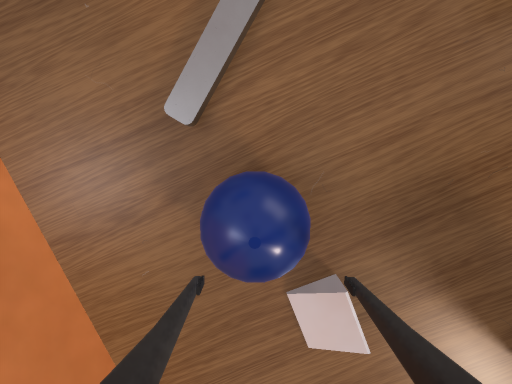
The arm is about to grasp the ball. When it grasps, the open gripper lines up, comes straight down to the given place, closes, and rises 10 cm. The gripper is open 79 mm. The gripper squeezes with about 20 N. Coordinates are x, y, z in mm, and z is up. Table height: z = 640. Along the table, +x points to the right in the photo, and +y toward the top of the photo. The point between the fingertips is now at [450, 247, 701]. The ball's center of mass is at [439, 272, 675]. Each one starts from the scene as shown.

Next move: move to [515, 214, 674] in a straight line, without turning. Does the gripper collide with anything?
No

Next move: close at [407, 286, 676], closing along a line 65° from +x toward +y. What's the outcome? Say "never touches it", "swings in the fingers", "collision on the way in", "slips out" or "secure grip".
slips out

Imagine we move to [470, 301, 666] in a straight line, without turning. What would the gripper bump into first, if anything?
The ball
